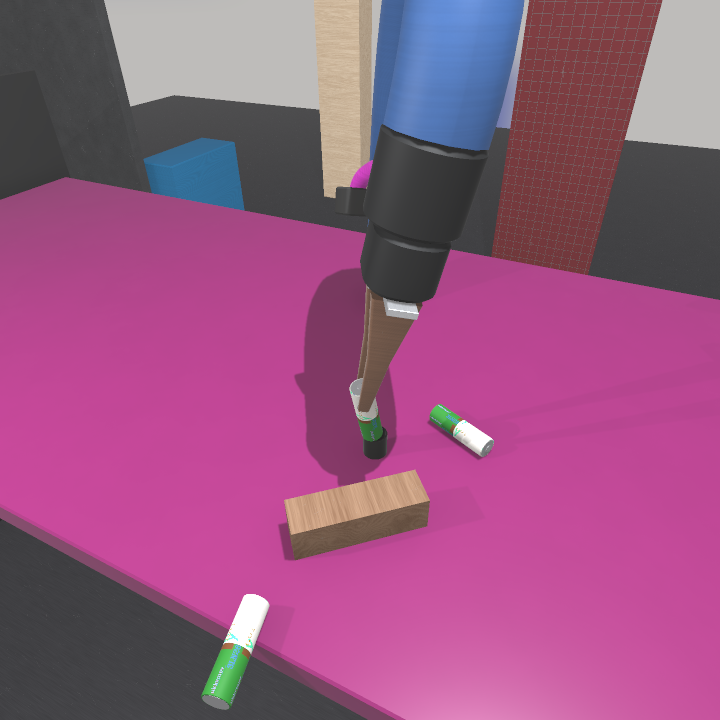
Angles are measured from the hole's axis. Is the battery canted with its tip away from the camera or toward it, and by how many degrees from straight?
Tip away from the camera, 10.0°
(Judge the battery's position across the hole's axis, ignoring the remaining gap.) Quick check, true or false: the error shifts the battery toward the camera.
True
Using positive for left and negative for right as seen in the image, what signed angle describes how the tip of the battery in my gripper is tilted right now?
-8.3°
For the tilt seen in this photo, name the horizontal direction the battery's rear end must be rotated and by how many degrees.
Right, 8.3°
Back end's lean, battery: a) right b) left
b
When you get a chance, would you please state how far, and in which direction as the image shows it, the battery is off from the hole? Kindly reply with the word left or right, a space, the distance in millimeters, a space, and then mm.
left 2.9 mm
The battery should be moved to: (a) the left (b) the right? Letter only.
b
